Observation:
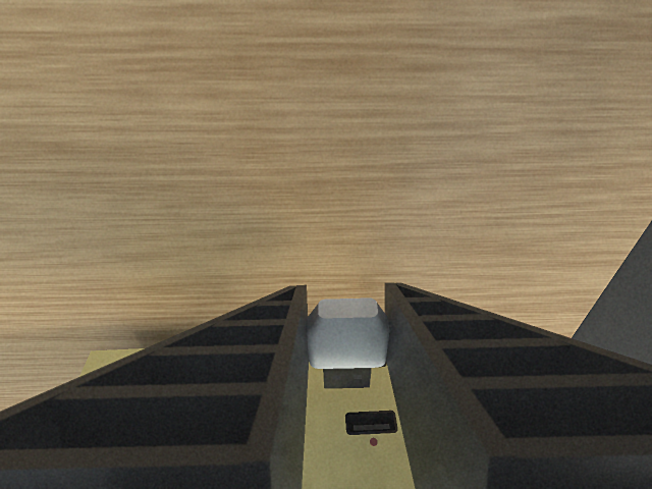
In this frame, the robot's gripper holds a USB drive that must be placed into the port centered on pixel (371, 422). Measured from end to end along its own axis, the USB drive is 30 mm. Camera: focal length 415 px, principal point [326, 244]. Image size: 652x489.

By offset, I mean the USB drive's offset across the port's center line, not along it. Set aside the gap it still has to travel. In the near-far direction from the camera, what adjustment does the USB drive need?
Move it nearer the camera.
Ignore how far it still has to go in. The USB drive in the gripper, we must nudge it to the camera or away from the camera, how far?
To the camera, 6.2 mm.
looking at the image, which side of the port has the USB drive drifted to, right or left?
left
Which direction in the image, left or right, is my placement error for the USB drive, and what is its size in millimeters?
Left, 7.2 mm
